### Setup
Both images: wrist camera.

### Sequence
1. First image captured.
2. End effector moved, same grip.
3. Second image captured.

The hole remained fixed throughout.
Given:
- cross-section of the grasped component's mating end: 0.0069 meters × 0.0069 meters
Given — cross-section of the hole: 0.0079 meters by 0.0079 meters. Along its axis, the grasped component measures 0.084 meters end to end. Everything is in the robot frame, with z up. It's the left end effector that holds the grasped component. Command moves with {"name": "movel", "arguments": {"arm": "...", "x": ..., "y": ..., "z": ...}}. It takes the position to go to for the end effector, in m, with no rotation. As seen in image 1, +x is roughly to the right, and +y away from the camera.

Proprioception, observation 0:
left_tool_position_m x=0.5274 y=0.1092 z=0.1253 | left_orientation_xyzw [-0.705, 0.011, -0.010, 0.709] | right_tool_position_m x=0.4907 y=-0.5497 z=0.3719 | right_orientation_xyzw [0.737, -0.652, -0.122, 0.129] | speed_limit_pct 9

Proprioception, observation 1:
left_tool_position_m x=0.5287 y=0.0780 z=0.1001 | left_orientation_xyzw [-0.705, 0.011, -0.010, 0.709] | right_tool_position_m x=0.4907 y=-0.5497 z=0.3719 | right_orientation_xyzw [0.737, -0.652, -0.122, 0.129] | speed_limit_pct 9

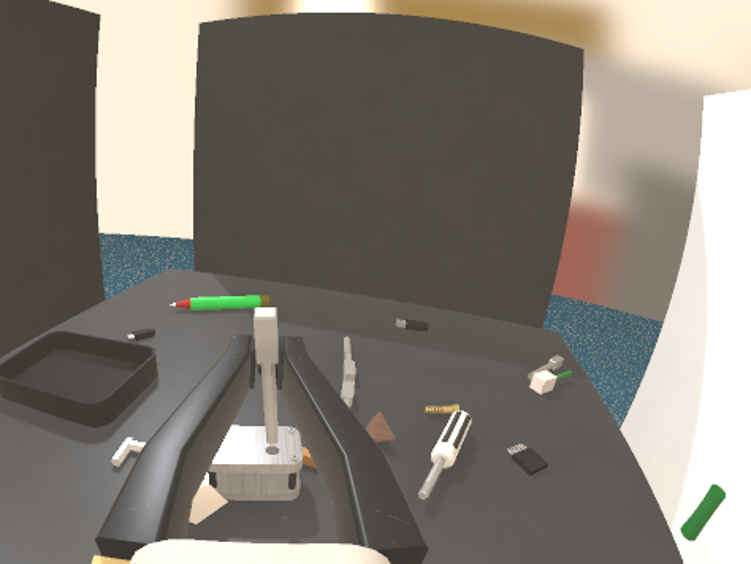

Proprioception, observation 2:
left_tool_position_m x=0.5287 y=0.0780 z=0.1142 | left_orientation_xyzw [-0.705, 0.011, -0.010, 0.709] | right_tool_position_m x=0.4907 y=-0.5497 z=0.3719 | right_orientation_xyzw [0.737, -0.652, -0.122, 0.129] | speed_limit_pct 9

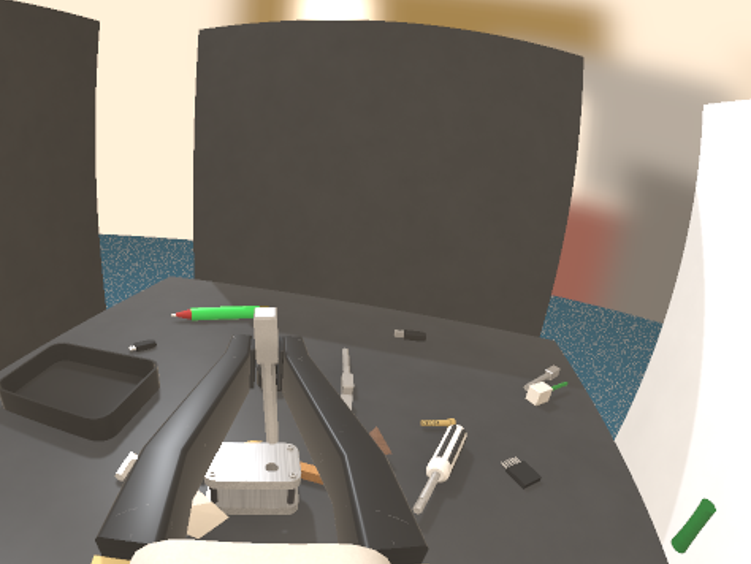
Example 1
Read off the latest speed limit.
9%
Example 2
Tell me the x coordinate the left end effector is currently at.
0.5287 m
